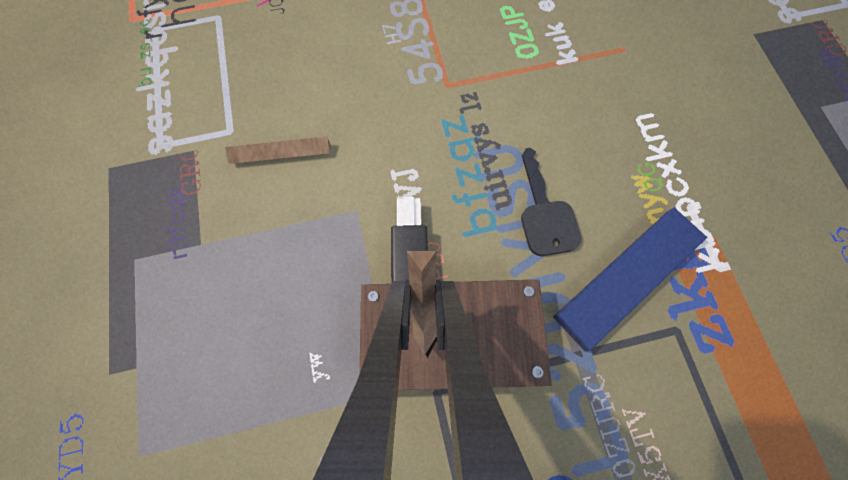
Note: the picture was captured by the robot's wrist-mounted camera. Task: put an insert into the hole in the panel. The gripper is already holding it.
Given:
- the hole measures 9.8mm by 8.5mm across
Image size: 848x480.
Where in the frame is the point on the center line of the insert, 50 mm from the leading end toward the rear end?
[421, 265]
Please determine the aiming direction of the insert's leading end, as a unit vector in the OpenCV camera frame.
[0.02, 0.67, 0.74]
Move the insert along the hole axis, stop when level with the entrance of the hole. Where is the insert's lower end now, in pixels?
[424, 344]
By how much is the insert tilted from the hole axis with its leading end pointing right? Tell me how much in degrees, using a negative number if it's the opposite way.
1
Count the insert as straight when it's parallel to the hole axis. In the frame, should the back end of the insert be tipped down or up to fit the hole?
down
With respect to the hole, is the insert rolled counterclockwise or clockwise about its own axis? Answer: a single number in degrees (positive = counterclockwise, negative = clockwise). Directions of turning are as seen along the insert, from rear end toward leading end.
-2
